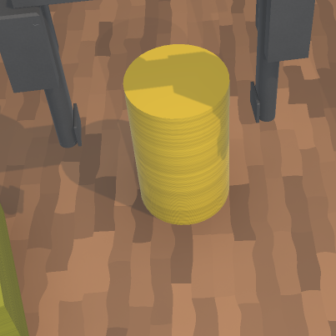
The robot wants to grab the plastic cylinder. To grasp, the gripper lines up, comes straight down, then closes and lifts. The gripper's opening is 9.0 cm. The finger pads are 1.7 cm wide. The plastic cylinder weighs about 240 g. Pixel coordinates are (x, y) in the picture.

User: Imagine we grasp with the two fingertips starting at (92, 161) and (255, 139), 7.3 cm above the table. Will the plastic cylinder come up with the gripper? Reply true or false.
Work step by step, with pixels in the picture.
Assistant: Way in: clear.
The fingers overlap it by 2.7 cm from their tips.
They meet a corner or a slope.
That's too steep for friction to hold.
Answer: false
